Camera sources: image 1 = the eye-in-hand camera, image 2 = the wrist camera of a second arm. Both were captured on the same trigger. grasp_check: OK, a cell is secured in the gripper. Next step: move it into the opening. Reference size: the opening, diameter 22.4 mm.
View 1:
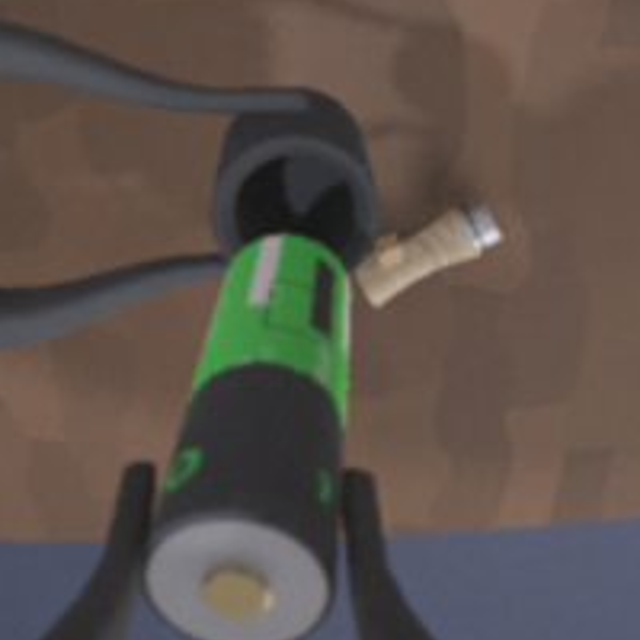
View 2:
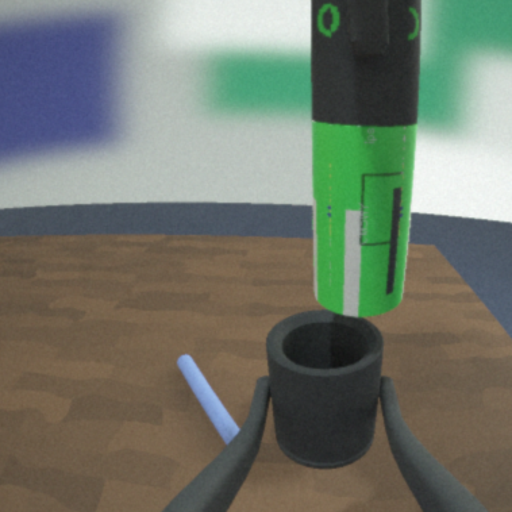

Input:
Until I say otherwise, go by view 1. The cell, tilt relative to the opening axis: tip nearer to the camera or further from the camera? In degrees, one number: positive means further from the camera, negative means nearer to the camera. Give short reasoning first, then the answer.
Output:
If it were straight, the cell would be seen about 27° from end-on
It's seen about 27° from end-on
Its rear end leans 27 - 27 = 0°
So: 0
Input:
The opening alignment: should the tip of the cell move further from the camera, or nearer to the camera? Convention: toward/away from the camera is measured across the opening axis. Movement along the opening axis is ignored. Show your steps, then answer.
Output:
View 1: tip at (287, 292), opening at (295, 217)
View 2: tip at (358, 292), opening at (324, 337)
Let g be the gap along the axis, d the offset away from view 1's camera, and s the offset to the right in view 1
s ≈ -1.6 mm
In view 1 it looks 12.4 mm out along the axis: 0.38 g + 0.93 d + 0.01 s = 12.4
In view 2 it looks 10.6 mm out along the axis: 0.84 g + 0.02 d + 0.55 s = 10.6
Solving: g = 13.5 mm, d = 7.8 mm
So: nearer
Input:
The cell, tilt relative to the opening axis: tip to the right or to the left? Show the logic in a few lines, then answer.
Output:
Tip at (287, 292)
50 mm back along its center line: (256, 474)
If it were straight, that would be at (287, 477)
The difference has a component of 31.4 px to the left
At about 8.23 px/mm, that's 31.4 / 8.23 = 3.8 mm
Its rear end leans asin(3.8 / 50) = 4° that way, so its tip points to the right
So: right
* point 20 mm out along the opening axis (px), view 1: (296, 265)
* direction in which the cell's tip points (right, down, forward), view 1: [0.10, -0.42, 0.90]
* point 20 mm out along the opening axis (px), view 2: (324, 265)
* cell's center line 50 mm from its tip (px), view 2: (365, 71)
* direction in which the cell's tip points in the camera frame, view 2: [0.00, 0.86, 0.52]
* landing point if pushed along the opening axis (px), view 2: (356, 340)
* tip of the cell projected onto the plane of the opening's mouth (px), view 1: (287, 258)
